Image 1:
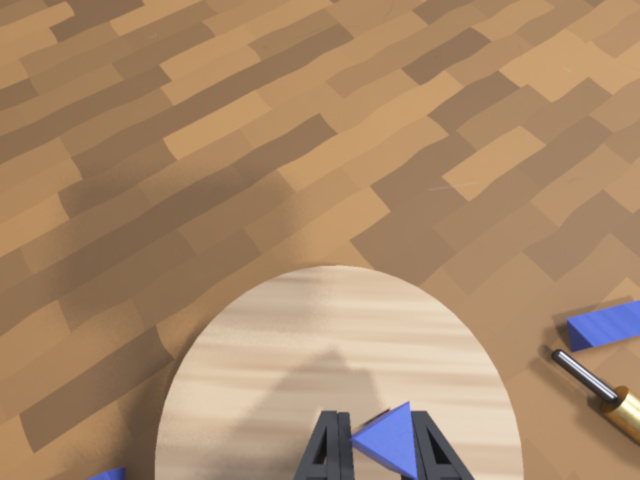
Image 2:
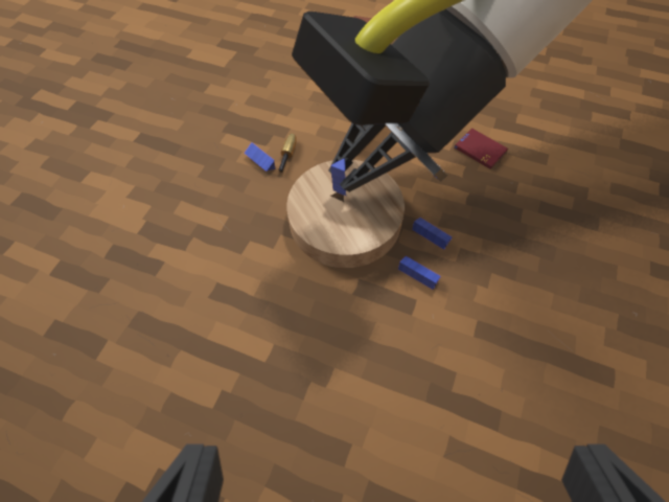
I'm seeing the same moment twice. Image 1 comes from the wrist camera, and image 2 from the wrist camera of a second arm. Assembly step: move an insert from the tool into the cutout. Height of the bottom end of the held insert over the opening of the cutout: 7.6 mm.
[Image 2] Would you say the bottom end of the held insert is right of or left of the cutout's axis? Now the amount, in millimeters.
right, 1.7 mm

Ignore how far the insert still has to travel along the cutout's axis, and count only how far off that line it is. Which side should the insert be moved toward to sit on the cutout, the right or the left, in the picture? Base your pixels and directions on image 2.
left
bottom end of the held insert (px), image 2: [341, 190]
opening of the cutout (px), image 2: [339, 195]
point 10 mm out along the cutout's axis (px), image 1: [381, 436]
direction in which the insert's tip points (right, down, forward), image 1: [0.00, 0.47, 0.88]
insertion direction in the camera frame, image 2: [0.01, 0.50, 0.86]

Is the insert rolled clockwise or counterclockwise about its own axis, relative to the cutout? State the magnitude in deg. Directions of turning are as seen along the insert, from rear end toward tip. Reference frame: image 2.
counterclockwise, 2.3°
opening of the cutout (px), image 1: [375, 434]

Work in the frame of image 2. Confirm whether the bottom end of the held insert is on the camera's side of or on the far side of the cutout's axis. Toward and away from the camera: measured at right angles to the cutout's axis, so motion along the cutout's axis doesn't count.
camera's side

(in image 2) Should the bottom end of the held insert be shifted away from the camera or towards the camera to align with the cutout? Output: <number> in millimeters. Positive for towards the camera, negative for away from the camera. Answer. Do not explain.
-1.1
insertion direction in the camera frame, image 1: [0.00, 0.42, 0.91]

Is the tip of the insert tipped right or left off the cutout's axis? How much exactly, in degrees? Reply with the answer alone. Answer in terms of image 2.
right, 2.4°
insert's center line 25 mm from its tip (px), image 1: [390, 439]
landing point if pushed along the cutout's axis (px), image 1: [367, 439]
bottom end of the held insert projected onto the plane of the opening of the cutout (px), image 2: [341, 196]
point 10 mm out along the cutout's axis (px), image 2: [339, 186]

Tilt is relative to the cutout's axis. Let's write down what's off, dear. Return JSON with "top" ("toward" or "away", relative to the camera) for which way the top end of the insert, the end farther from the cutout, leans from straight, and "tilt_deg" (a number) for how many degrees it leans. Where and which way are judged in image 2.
{"top": "toward", "tilt_deg": 1.8}
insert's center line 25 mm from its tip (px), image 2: [340, 167]
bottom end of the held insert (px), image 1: [371, 440]

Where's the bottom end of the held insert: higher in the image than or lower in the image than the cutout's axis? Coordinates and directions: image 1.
lower

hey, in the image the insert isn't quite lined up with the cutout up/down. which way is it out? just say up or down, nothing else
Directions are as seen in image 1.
down
